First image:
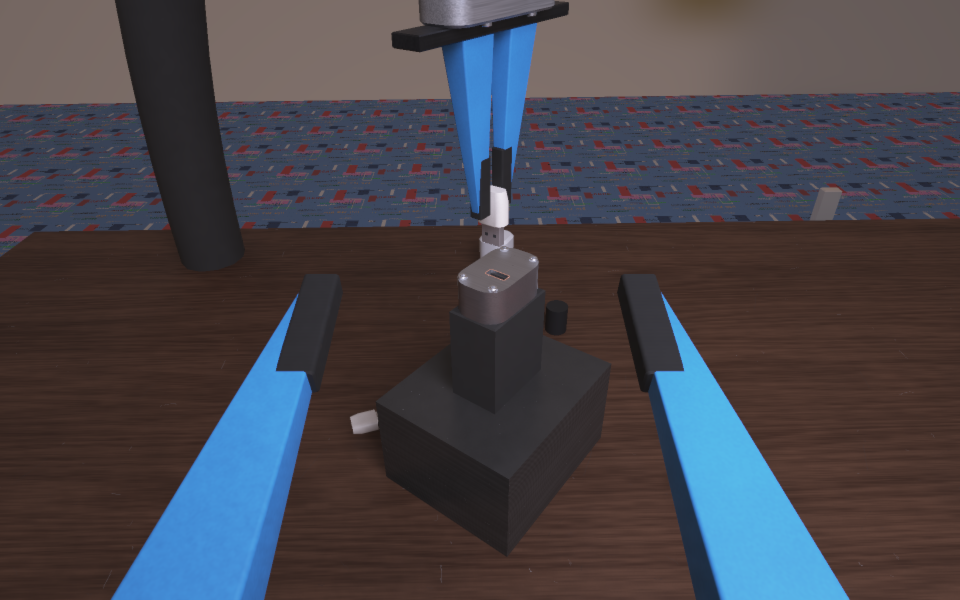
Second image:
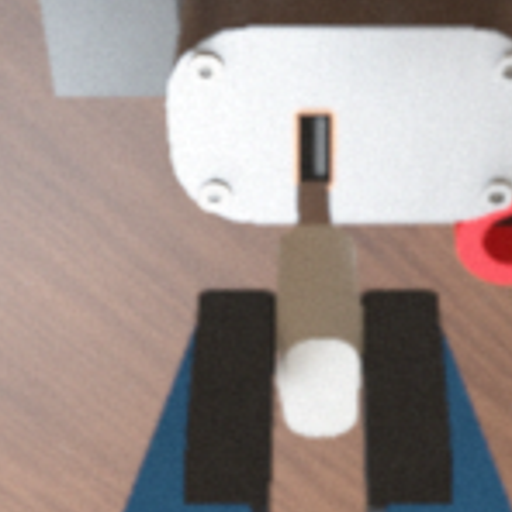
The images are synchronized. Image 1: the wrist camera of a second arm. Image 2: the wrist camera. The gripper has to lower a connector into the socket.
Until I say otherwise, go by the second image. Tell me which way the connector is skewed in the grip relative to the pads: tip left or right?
Left
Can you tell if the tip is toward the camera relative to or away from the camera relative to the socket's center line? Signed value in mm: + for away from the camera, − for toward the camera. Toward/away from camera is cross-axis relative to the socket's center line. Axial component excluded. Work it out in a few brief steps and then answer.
The second image: tip at (312,219), socket at (314,149)
The first image: tip at (493,243), socket at (497,274)
Let g be the gap along the axis, d the offset away from the second image's camera, and s the offset to the right in the second image
s ≈ -0.2 mm
In the second image it looks 8.8 mm out along the axis: 0.58 g + 0.81 d = 8.8
In the first image it looks 17.2 mm out along the axis: 0.86 g - 0.3 d + 0.42 s = 17.2
Solving: g = 19.1 mm, d = -2.8 mm
So: -2.8
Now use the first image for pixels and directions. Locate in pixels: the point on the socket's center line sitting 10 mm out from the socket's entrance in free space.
(497,259)
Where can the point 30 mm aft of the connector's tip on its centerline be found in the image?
(492,190)
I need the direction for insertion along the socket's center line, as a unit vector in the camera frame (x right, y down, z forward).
[0.01, 0.83, 0.55]
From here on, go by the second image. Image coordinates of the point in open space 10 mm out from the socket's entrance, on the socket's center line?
(314,193)
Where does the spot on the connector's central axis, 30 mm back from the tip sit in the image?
(320,382)
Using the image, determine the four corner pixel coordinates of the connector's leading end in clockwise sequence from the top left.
(294,181), (330,180), (330,256), (295,257)
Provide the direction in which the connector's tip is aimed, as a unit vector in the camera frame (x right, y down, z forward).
[-0.03, -0.67, 0.74]
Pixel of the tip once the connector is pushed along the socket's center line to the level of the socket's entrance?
(313,132)
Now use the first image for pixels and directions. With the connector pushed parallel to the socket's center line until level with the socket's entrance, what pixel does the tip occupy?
(492,273)
